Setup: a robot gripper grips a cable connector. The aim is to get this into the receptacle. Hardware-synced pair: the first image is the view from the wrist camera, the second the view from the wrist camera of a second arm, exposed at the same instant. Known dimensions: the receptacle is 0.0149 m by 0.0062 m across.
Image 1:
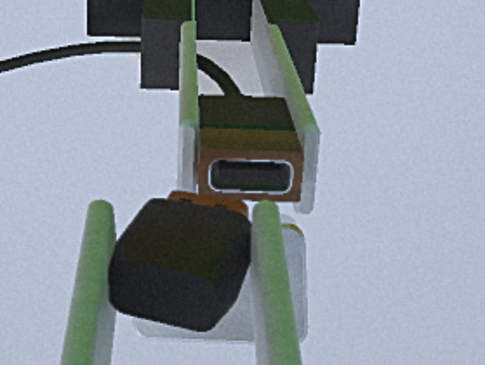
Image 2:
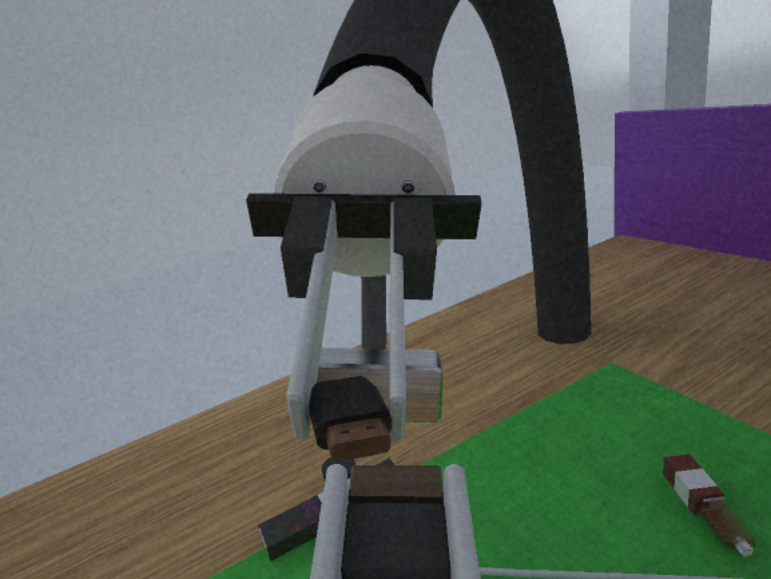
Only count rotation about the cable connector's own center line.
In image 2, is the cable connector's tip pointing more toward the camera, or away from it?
toward
